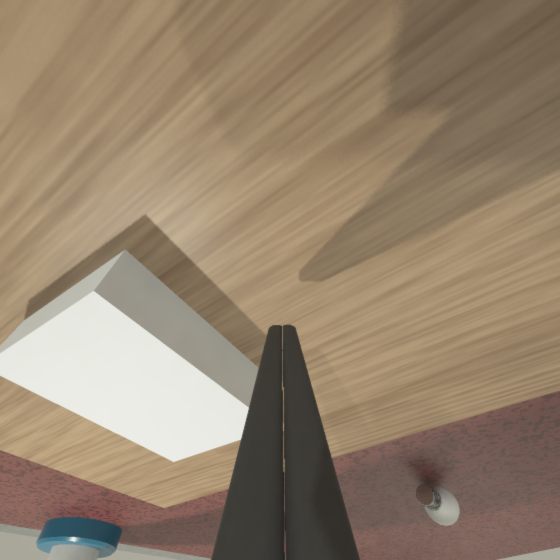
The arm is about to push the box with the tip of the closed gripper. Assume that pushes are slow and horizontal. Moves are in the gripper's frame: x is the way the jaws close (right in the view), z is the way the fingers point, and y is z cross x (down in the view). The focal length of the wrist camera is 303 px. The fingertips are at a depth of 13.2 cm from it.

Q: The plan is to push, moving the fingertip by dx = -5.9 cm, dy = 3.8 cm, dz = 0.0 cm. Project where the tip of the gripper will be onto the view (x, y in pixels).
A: (166, 381)

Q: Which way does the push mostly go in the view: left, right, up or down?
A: left

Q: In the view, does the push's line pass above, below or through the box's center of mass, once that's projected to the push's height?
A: Through it

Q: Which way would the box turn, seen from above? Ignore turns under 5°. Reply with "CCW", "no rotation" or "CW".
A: no rotation

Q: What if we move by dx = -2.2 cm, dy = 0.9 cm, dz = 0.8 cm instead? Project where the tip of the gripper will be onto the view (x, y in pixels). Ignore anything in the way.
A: (235, 330)

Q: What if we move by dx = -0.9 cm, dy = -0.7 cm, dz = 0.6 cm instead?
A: (262, 306)
